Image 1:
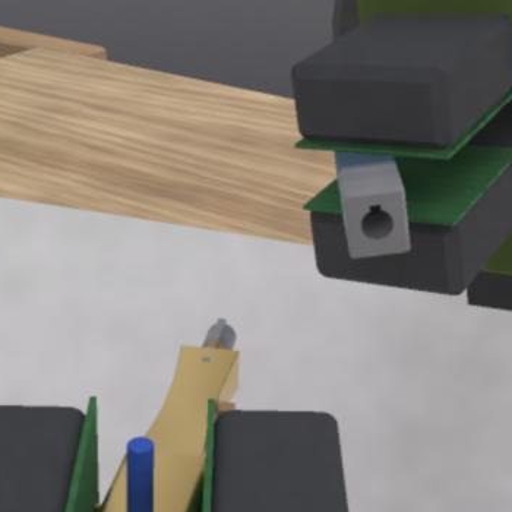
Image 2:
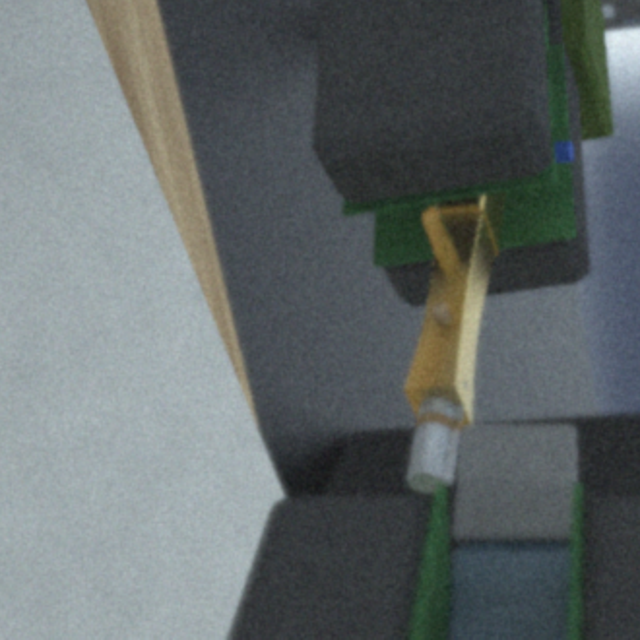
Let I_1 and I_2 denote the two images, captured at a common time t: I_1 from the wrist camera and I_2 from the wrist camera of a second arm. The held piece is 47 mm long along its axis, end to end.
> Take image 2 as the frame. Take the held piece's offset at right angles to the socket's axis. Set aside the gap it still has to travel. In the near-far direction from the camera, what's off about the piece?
It's too far from the camera.
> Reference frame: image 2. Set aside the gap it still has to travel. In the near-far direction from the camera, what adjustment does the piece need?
Move it nearer the camera.
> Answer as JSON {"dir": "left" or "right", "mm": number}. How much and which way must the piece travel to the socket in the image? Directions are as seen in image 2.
{"dir": "right", "mm": 8.0}
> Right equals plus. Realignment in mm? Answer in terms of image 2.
8.0 mm
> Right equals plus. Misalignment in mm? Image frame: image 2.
-8.0 mm
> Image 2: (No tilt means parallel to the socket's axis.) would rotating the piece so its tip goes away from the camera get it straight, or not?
yes
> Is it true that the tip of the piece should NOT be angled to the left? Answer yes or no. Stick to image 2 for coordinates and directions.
yes
